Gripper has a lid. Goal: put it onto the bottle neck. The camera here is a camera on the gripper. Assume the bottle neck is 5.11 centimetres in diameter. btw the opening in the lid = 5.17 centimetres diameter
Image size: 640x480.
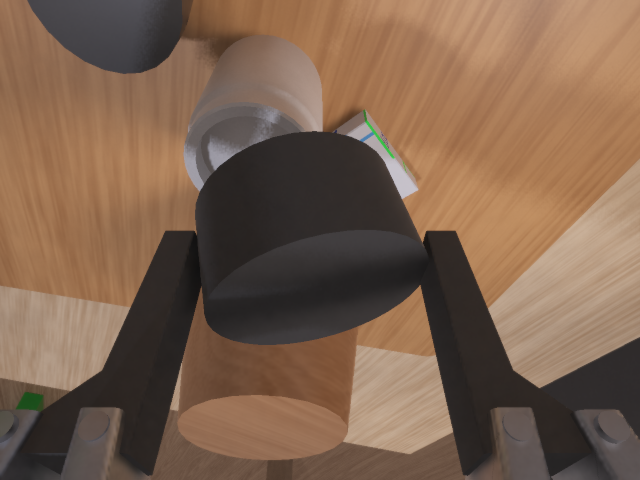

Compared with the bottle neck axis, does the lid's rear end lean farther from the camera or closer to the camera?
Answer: Farther
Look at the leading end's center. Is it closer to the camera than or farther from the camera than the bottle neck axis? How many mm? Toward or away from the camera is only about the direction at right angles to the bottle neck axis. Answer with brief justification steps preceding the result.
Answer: Leading end at (296, 209), bottle neck at (251, 168)
Gap along the axis ≈ 41.2 mm
Pushed straight on, it lands at (300, 135)
Its miss has a component of 40.5 px closer to the camera
Scale that way ≈ 2.37 px/mm
Offset = 40.5 / 2.37 = 17.1 mm
=> 17.1 mm closer
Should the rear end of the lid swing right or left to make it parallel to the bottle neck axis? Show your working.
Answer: Leading end at (296, 209)
20 mm back along its center line: (312, 268)
If it were straight, that would be at (293, 260)
The difference has a component of 21.9 px right
At about 3.97 px/mm, that's 21.9 / 3.97 = 5.5 mm
Its rear end leans asin(5.5 / 20) = 16° that way, so its leading end points left
=> Left
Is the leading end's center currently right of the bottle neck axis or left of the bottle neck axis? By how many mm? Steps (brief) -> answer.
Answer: Leading end at (296, 209), bottle neck at (251, 168)
Gap along the axis ≈ 41.2 mm
Pushed straight on, it lands at (300, 135)
Its miss has a component of 43.8 px right
Scale that way ≈ 2.74 px/mm
Offset = 43.8 / 2.74 = 16.0 mm
=> 16.0 mm right
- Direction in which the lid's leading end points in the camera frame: [-0.24, -0.81, 0.53]
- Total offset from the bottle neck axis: 23.4 mm
